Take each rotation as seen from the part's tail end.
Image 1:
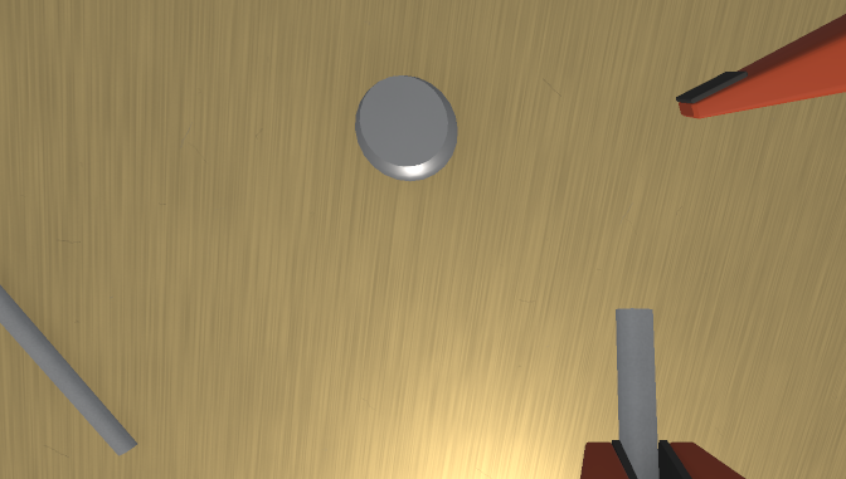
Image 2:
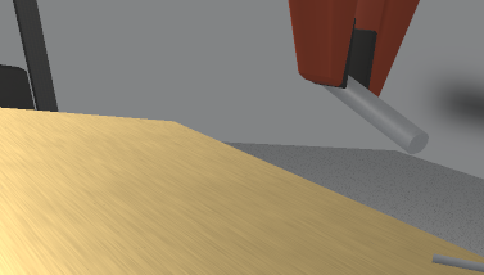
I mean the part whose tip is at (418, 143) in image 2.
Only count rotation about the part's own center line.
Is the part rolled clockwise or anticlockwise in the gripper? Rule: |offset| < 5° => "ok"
clockwise
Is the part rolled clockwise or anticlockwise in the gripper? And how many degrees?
clockwise, 24°
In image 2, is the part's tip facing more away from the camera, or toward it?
toward
